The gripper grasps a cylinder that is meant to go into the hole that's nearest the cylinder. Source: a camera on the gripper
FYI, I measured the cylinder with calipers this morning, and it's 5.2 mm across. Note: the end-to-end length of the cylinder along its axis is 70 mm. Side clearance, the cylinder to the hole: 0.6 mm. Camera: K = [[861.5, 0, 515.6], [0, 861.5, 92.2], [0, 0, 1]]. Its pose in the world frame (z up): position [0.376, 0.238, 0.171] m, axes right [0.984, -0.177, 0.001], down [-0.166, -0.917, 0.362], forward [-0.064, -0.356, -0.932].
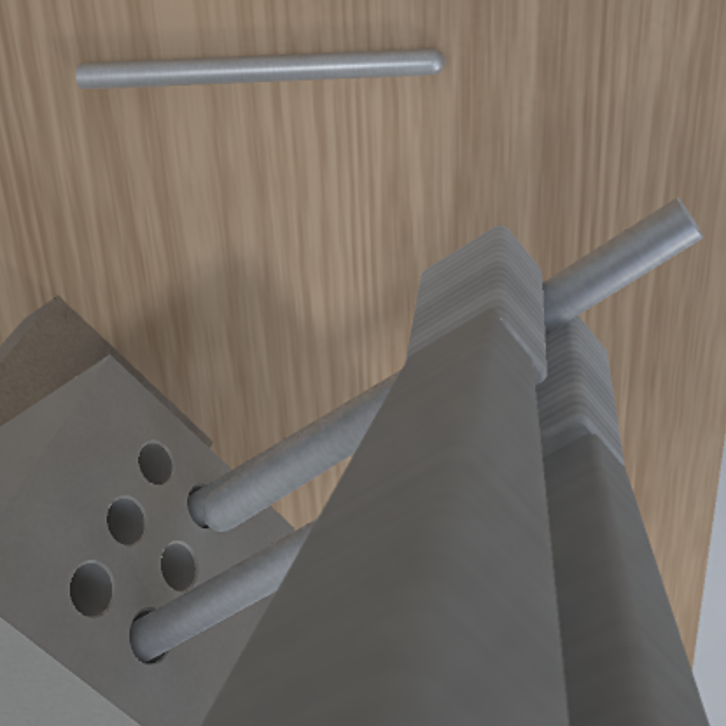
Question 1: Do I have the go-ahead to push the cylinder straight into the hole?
Yes. It's lined up and straight, so slide it straight in.

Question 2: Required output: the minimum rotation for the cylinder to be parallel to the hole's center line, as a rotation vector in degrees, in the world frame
[1, -2, 0]

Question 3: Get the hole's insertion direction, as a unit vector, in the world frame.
[-0.91, -0.42, 0.00]

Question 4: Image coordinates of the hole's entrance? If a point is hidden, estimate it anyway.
x=93, y=588

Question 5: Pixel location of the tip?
x=209, y=517

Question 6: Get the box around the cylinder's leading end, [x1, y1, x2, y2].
[201, 508, 216, 527]

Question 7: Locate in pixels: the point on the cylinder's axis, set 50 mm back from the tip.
x=538, y=312

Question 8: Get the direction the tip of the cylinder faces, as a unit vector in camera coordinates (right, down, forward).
[-0.81, 0.55, 0.17]

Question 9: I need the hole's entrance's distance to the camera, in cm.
13.9 cm

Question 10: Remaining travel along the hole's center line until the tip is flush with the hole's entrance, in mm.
20 mm

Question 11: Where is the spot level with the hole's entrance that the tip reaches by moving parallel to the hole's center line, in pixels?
x=93, y=585
